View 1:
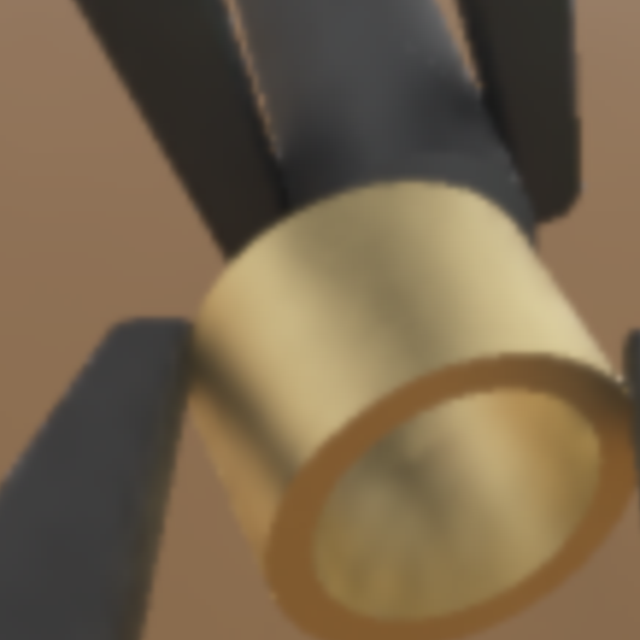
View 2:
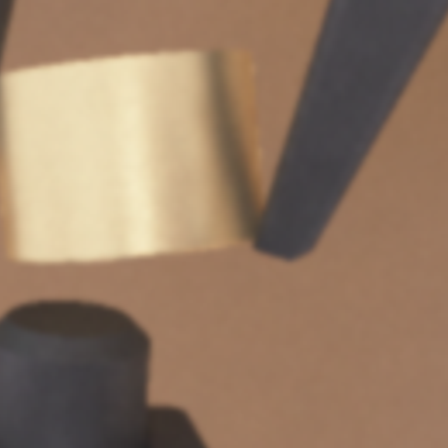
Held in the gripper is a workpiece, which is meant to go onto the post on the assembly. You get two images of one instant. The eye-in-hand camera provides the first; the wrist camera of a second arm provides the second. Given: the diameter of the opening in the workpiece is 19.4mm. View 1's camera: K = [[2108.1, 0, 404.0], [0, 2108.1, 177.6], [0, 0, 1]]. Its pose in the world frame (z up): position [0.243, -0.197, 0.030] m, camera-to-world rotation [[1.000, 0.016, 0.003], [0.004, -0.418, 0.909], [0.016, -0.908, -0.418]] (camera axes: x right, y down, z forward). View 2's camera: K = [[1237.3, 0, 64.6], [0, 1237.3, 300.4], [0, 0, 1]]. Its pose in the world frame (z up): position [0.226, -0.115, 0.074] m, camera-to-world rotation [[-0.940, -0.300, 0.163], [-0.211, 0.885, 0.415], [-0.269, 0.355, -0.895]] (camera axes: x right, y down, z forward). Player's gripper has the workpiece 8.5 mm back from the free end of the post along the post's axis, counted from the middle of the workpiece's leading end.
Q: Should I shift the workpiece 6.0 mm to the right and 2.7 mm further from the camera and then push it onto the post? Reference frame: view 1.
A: No. Swing the workpiece's tail end 8.4° to the left and 9.9° nearer to the camera, pivoting on its leading end. Then make that move, and slide it straight on.
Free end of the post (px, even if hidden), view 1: (429, 267)
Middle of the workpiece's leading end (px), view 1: (361, 331)
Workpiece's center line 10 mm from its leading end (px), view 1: (415, 429)
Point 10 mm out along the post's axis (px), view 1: (458, 346)
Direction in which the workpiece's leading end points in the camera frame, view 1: [-0.36, -0.58, 0.73]
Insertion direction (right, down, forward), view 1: [-0.19, -0.50, 0.84]
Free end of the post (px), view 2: (70, 317)
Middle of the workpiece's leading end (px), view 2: (135, 246)
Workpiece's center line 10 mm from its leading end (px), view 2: (126, 144)
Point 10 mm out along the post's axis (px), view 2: (75, 222)
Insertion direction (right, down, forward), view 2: [-0.05, 0.96, 0.28]
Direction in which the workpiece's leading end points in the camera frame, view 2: [0.10, 0.99, 0.12]
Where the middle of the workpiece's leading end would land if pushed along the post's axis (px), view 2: (130, 328)
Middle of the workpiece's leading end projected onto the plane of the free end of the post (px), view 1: (341, 264)

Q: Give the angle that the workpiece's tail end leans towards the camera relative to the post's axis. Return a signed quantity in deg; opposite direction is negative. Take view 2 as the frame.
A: -9.2

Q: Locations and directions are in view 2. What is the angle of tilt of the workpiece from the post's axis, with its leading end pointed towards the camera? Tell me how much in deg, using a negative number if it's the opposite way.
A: 9.2
